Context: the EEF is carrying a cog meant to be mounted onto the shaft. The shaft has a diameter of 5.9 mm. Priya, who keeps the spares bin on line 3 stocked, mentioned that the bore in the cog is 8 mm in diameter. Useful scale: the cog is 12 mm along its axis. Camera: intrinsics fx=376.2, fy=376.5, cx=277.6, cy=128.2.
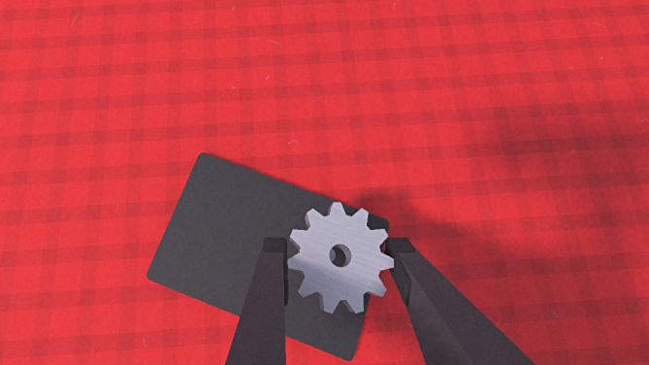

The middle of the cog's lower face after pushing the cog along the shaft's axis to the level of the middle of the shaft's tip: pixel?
[334, 257]
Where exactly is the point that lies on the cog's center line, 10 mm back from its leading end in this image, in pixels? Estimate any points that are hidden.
[339, 255]
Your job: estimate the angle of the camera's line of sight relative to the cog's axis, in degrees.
9
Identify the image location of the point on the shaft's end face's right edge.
[335, 254]
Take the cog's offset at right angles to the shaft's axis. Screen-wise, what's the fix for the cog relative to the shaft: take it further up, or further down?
Take it further up on the screen.
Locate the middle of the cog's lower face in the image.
[335, 257]
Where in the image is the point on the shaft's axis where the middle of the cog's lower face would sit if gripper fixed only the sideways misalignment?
[329, 255]
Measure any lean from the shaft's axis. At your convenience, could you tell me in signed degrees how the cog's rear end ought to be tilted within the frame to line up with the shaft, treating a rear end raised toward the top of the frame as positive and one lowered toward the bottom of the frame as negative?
-5°
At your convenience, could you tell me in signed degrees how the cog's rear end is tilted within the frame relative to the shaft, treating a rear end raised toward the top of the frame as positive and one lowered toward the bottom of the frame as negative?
+5°
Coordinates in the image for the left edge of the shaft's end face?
[320, 254]
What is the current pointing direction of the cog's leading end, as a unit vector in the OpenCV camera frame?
[0.00, 0.38, 0.93]
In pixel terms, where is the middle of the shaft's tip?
[328, 254]
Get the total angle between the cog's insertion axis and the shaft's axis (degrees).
5
